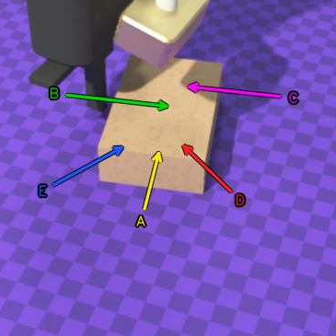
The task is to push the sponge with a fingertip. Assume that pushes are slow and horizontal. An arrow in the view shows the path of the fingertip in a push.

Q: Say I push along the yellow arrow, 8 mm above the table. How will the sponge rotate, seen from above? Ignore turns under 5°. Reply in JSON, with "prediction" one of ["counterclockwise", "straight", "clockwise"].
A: {"prediction": "straight"}
